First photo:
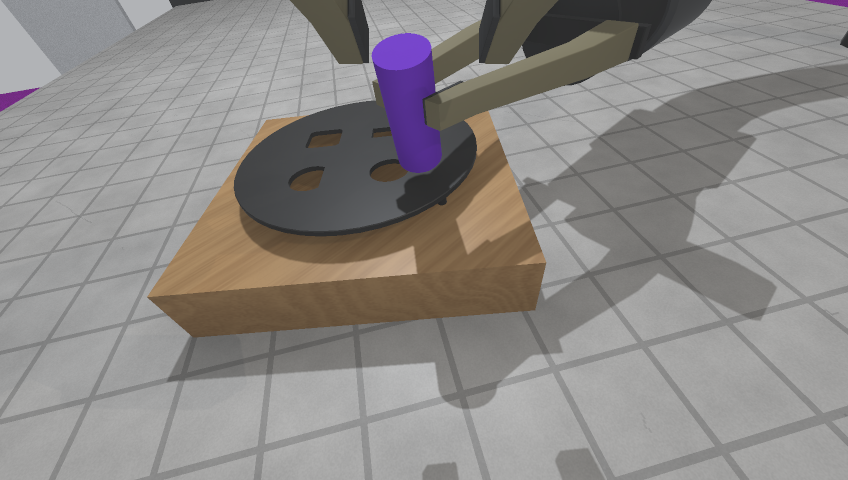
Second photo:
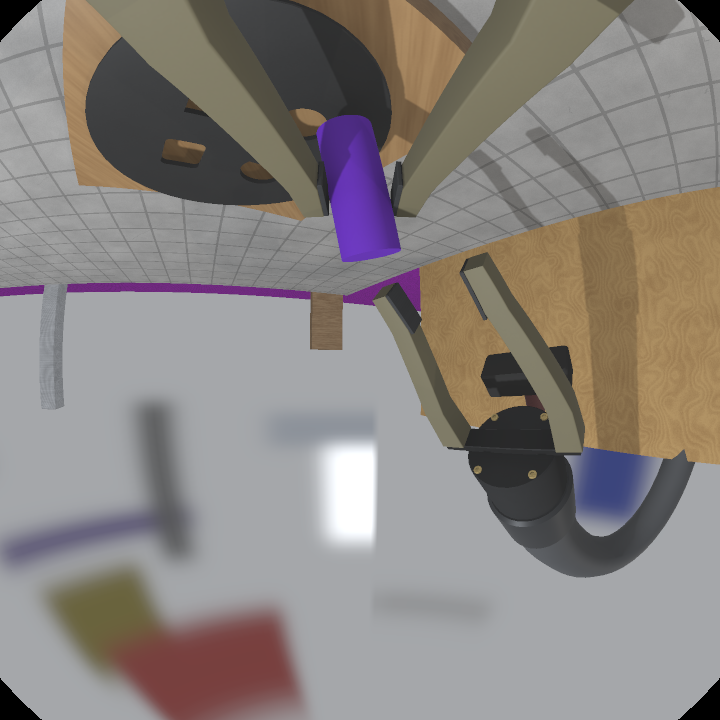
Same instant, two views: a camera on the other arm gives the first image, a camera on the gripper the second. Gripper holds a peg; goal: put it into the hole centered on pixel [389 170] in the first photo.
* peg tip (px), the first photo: (420, 155)
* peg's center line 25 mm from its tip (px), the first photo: (412, 114)
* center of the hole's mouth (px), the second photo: (302, 125)
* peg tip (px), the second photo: (344, 129)
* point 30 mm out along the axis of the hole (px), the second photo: (296, 178)
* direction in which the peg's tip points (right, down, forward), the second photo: [-0.19, -0.96, -0.20]
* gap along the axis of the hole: 12 mm
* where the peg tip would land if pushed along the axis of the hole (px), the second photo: (344, 111)
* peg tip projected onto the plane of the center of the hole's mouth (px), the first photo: (422, 176)
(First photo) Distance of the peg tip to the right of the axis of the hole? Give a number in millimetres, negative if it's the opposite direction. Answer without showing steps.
17
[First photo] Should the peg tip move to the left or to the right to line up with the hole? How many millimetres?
17 mm left
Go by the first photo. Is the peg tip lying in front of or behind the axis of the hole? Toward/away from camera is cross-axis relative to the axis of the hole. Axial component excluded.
in front
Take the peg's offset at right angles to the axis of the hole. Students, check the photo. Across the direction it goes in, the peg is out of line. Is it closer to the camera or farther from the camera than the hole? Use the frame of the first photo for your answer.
Closer
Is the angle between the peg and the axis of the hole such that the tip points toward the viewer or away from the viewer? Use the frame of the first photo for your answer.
away
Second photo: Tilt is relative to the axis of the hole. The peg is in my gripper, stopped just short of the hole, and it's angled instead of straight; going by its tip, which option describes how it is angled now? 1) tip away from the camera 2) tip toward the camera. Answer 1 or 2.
2
